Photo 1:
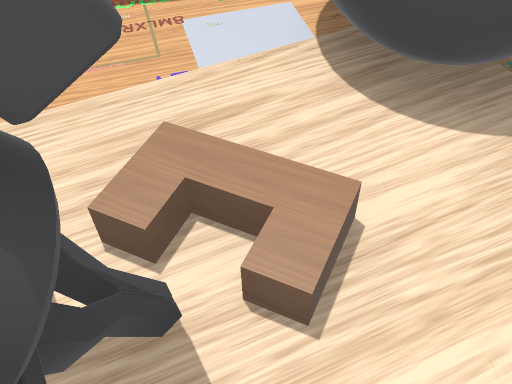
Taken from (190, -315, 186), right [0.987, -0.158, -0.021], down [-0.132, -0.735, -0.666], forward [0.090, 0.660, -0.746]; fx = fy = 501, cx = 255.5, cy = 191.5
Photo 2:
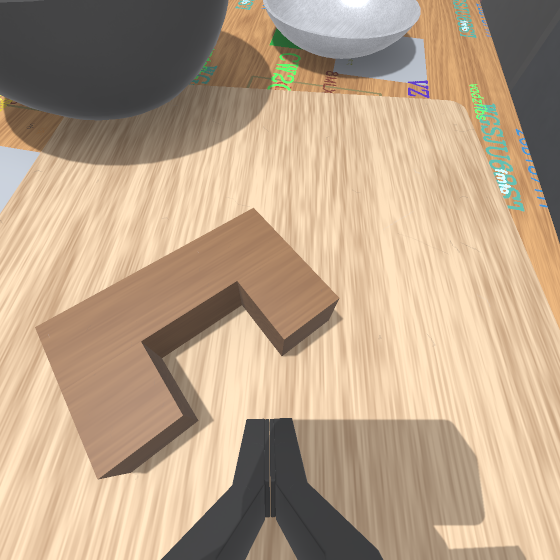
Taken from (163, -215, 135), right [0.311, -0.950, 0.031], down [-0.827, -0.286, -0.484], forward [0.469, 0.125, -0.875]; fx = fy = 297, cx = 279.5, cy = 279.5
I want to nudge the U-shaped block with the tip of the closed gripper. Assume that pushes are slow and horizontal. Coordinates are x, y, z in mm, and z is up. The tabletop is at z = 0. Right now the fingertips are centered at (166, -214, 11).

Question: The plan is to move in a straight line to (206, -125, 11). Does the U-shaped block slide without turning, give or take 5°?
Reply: No.
